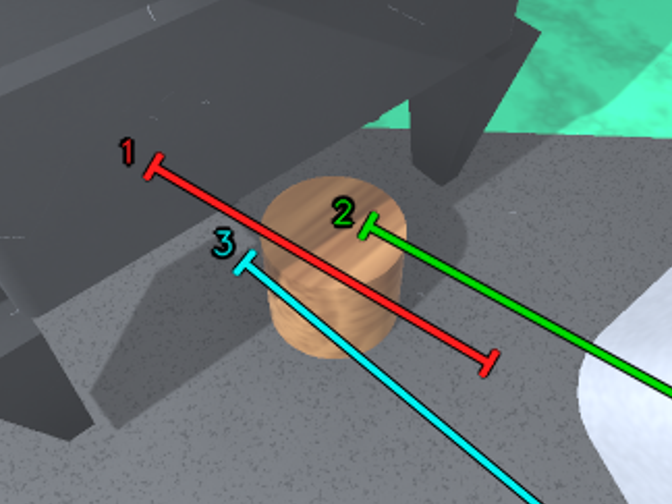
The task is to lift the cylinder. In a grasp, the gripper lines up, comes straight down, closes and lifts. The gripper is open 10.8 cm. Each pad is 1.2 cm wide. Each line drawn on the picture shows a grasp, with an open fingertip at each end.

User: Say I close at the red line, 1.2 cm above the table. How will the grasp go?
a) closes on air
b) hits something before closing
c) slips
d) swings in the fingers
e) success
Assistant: e
